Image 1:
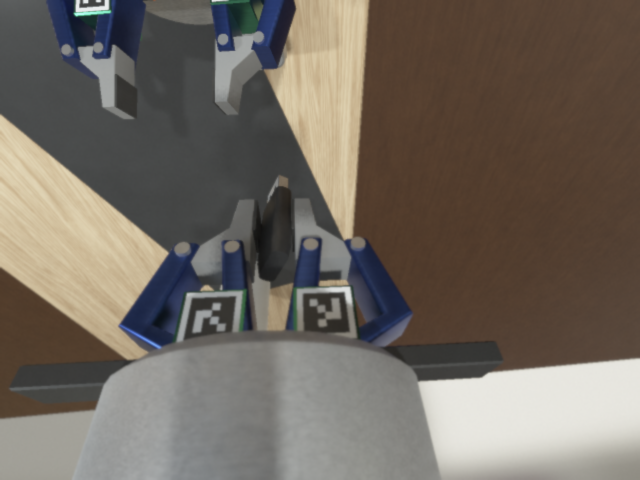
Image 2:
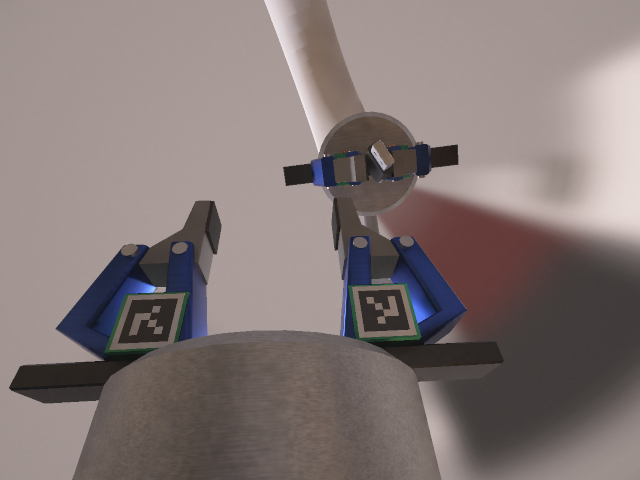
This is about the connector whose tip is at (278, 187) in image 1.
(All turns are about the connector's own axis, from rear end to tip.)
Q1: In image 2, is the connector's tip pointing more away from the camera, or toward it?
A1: toward
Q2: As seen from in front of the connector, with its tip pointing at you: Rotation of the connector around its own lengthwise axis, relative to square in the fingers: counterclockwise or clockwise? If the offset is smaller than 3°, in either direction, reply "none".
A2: counterclockwise
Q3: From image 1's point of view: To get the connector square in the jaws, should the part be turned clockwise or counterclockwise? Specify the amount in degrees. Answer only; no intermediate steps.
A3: counterclockwise, 27.2°
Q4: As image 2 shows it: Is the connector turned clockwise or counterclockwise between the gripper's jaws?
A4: counterclockwise
